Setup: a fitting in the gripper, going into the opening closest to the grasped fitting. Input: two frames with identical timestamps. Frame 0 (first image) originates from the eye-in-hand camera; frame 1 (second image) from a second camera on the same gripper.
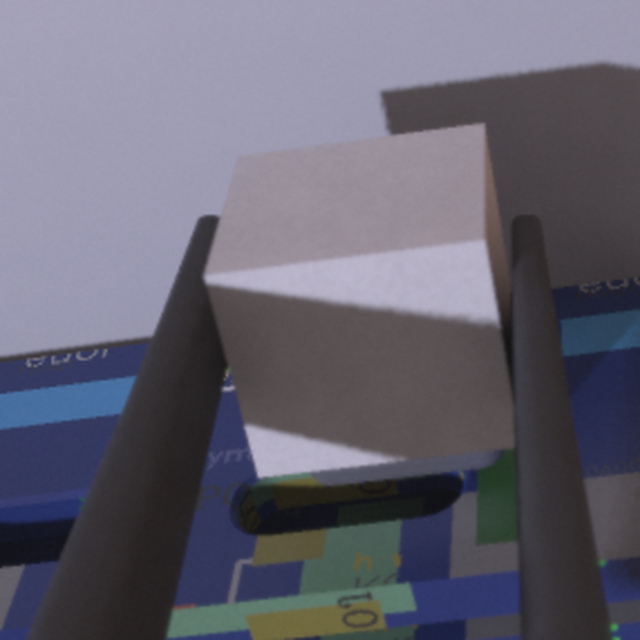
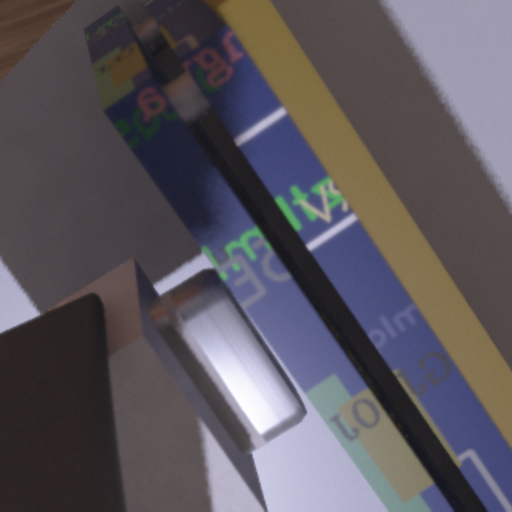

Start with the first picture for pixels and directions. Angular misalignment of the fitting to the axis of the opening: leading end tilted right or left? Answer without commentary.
Left
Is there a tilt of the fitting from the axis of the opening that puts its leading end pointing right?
No
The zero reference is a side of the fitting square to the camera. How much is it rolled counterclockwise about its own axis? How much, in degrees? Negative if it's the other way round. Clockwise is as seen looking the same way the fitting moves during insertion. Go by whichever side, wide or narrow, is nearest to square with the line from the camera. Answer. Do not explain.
-10
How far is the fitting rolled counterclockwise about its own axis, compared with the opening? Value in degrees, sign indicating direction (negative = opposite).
+1
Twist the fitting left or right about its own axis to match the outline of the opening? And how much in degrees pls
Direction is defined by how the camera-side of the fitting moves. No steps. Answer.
1 degree left
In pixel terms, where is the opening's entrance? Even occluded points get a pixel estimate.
[348, 490]
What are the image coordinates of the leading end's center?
[408, 456]
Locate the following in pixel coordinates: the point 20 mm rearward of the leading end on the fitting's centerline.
[377, 313]
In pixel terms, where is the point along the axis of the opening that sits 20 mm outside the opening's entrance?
[309, 352]
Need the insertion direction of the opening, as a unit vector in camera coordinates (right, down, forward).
[0.18, 0.86, 0.48]
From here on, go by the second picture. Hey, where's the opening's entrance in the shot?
[309, 381]
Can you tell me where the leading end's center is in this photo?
[260, 340]
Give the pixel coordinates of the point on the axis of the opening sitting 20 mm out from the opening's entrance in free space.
[178, 468]
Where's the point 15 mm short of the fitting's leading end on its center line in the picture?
[160, 402]
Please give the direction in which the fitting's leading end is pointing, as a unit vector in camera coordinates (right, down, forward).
[0.84, -0.53, -0.06]
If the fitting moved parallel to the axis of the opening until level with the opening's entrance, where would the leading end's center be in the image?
[275, 330]
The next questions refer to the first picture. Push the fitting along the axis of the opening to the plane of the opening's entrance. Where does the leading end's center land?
[412, 471]
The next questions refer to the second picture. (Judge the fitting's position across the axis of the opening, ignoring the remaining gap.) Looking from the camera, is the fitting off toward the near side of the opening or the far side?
Near side
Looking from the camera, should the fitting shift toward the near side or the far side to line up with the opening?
Far side
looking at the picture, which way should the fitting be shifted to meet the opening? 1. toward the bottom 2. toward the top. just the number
1
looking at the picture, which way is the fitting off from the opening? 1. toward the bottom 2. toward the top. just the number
2
